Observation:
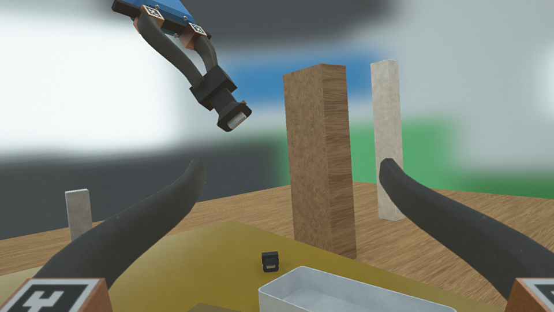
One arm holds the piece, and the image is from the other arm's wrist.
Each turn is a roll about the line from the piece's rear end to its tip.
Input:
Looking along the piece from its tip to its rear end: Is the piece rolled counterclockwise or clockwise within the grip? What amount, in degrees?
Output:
22 degrees clockwise
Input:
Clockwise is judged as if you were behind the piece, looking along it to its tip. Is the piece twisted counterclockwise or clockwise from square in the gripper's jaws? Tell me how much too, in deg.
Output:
22 degrees counterclockwise
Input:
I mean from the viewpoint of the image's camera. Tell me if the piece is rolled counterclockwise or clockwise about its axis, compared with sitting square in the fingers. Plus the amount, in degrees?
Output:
22 degrees clockwise
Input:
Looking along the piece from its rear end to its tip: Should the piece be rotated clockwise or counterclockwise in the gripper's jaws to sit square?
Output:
Clockwise
